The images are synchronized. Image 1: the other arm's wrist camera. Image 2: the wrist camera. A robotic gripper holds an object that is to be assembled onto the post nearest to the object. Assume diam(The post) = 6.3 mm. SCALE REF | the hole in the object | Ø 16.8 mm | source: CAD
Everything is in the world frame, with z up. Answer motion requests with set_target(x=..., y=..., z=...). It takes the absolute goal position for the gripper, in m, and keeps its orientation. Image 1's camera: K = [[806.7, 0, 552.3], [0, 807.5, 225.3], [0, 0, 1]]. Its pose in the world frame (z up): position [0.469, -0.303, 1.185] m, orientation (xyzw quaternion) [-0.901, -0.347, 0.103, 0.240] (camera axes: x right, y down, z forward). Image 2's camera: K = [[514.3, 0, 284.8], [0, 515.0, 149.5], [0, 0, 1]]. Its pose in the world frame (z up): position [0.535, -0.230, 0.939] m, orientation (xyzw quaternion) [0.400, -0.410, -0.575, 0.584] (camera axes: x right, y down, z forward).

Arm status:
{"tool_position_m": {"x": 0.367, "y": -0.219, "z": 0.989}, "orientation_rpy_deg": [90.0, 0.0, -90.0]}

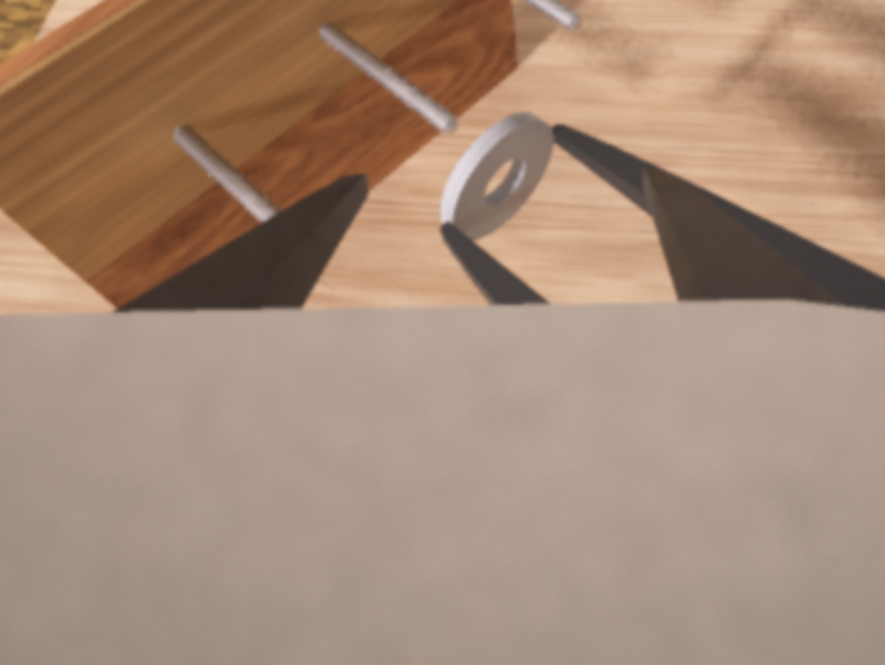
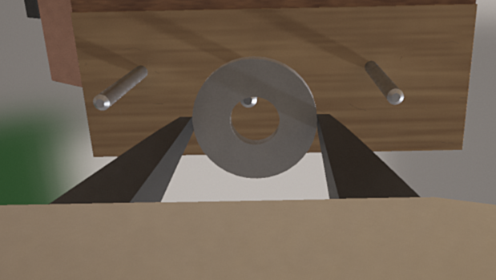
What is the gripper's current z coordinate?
0.989
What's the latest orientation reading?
[90.0, 0.0, -90.0]
